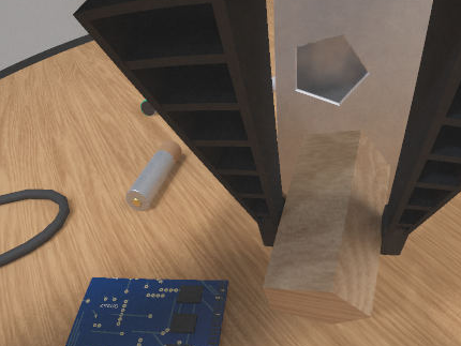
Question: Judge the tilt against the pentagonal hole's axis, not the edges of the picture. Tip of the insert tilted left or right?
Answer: Right
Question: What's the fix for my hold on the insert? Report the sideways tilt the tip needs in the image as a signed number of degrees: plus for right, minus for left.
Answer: -5°
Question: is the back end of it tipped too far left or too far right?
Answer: left
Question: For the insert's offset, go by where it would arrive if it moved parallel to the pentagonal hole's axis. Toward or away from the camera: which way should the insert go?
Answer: Toward the camera
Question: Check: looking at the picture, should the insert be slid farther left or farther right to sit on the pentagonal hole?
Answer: Farther left
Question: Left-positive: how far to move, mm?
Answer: 9 mm
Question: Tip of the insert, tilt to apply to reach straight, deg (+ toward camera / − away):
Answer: -18°
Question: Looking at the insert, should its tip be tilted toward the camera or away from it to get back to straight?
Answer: away
